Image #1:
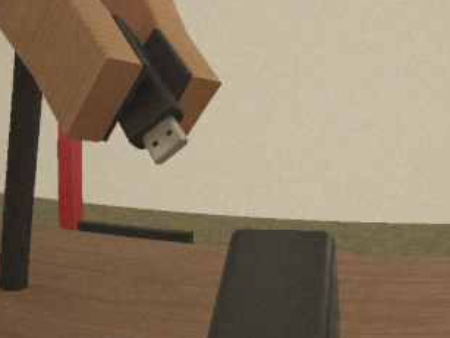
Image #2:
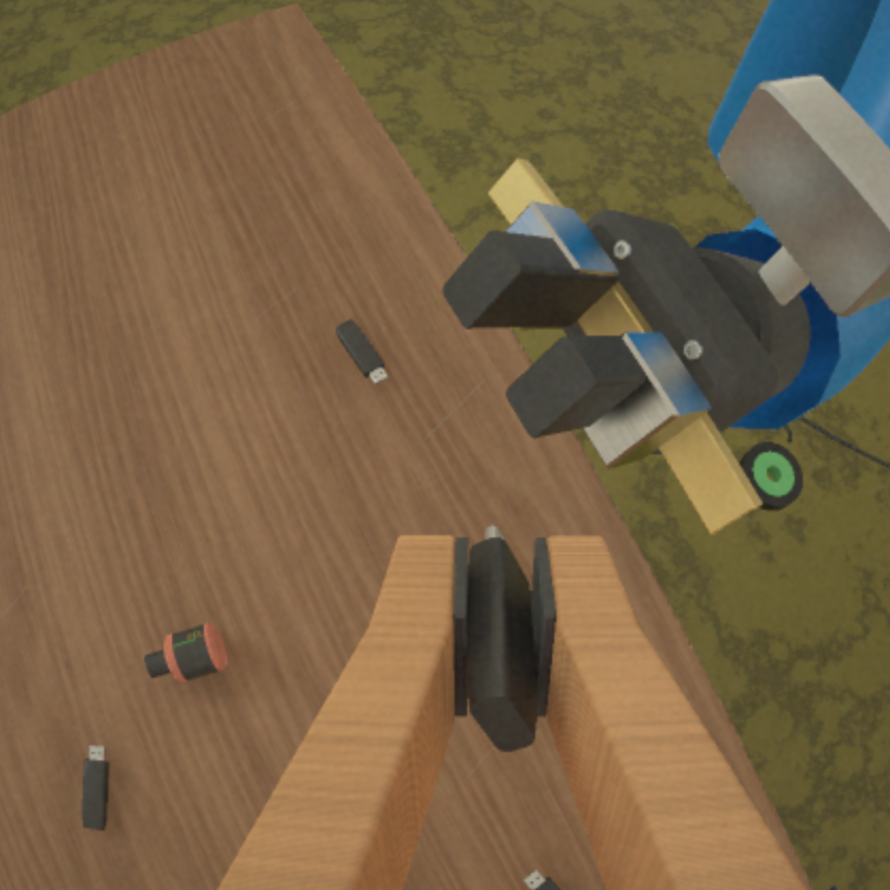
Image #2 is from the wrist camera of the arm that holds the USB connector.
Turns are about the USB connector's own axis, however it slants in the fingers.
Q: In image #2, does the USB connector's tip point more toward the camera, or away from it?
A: away
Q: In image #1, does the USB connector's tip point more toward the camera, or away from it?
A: toward
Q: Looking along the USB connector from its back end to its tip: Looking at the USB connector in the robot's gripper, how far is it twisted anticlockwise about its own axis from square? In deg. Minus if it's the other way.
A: 27
